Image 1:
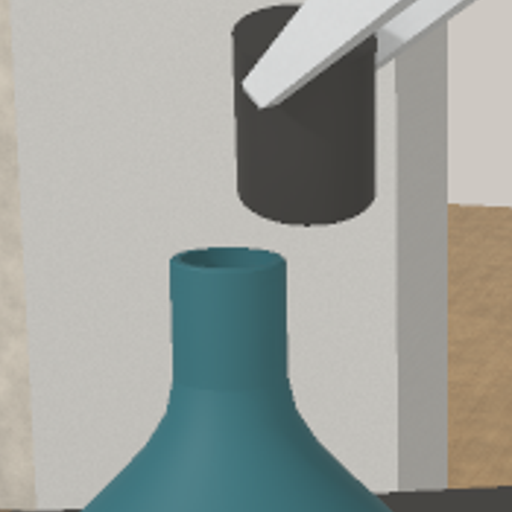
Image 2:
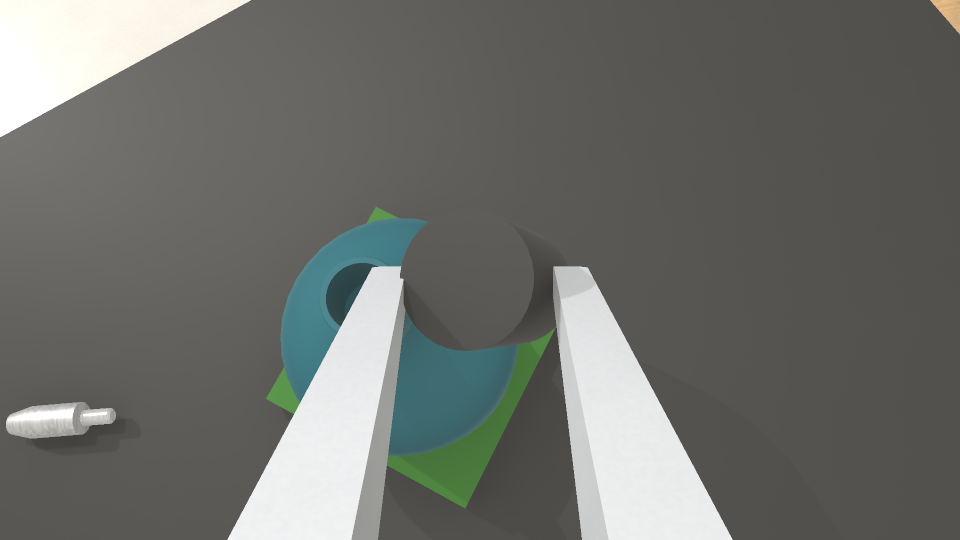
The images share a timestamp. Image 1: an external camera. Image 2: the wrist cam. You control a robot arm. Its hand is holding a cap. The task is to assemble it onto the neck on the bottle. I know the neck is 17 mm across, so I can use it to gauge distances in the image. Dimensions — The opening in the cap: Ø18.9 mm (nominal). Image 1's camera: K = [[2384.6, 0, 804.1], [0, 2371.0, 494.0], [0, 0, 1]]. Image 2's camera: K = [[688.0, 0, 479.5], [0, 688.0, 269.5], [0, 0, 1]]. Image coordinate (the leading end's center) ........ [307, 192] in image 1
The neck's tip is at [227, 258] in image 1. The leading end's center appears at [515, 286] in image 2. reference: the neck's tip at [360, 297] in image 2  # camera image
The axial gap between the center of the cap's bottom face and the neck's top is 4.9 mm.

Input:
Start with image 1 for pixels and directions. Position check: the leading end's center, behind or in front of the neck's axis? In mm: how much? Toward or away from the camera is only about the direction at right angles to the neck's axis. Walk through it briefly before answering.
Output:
Image 1: leading end at [307, 192], neck at [227, 258]
Image 2: leading end at [515, 286], neck at [360, 297]
Let g be the gap along the axis, d the offset away from image 1's camera, and s the offset to the right in image 1
s ≈ 12.2 mm
In image 1 it looks 10.5 mm out along the axis: 0.98 g + 0.21 d = 10.5
In image 2 it looks -21.2 mm across the axis (down is positive): -0.92 d + 0.38 s = -21.2
Solving: g = 4.7 mm, d = 28.1 mm
Answer: 28.1 mm behind
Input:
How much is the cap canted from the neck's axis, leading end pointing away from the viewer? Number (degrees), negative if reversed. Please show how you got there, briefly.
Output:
If it were straight, the cap would be seen about 80° from end-on
It's seen about 60° from end-on
Its rear end leans 80 - 60 = 20° toward the viewer, so its leading end points away from the viewer
Answer: 20
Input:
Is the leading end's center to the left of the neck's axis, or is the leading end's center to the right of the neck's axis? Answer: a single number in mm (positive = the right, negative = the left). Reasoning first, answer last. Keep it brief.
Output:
Leading end at [307, 192], neck at [227, 258]
Gap along the axis ≈ 4.9 mm
Pushed straight on, it lands at [307, 222]
Its miss has a component of 80.6 px to the right
Scale that way ≈ 6.59 px/mm
Offset = 80.6 / 6.59 = 12.2 mm
Answer: 12.2
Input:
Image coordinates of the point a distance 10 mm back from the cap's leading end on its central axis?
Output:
[306, 137]
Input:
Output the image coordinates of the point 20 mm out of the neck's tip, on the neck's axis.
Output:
[224, 125]
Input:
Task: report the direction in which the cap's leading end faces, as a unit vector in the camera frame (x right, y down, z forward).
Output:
[-0.11, 0.80, 0.59]
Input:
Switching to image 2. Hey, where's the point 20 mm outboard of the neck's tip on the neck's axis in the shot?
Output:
[338, 276]
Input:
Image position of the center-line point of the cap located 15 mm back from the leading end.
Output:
[490, 283]
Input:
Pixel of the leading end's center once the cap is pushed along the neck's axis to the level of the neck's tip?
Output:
[514, 291]
